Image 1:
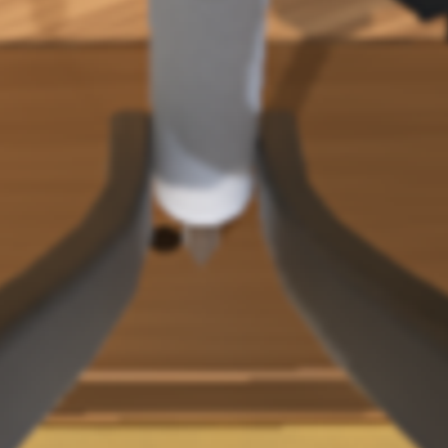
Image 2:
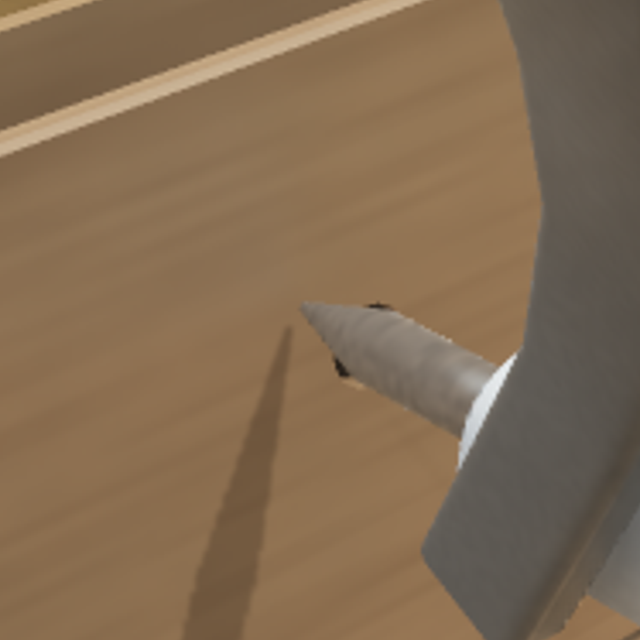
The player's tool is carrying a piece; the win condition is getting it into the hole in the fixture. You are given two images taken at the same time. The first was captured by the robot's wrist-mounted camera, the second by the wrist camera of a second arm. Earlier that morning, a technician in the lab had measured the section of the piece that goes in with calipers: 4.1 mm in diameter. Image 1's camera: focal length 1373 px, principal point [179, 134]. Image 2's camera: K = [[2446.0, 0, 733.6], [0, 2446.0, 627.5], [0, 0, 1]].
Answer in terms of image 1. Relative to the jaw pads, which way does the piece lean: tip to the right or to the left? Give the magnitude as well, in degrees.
0 degrees

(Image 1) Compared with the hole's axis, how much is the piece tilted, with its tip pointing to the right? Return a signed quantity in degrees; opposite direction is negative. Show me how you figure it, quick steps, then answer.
Tip at [200, 264]
30 mm back along its center line: [204, 124]
If it were straight, that would be at [204, 124]
The difference has a component of 0.0 px to the right
At about 9.74 px/mm, that's 0.0 / 9.74 = 0.0 mm
Its back end leans asin(0.0 / 30) = 0° that way
So: 0

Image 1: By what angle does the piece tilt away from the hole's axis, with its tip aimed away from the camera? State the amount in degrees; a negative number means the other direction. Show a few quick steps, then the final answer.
If it were straight, the piece would be seen about 29° from end-on
It's seen about 29° from end-on
Its back end leans 29 - 29 = 0°
So: 0

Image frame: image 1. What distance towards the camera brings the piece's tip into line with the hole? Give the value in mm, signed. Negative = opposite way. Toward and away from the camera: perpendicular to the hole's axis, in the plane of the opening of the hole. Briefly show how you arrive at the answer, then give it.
Image 1: tip at [200, 264], hole at [164, 235]
Image 2: tip at [304, 307], hole at [370, 346]
Let g be the gap along the axis, d the offset away from image 1's camera, and s the offset to the right in image 1
s ≈ 4.5 mm
In image 1 it looks -3.6 mm out along the axis: 0.5 g + 0.87 d - 0.02 s = -3.6
In image 2 it looks -3.9 mm out along the axis: 0.7 g + 0.49 d - 0.52 s = -3.9
Solving: g = 1.0 mm, d = -4.6 mm
So: -4.6
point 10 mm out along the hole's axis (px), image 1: [163, 193]
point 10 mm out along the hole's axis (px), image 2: [489, 411]
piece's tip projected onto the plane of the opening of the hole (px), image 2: [295, 302]
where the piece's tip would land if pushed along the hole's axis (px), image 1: [200, 267]
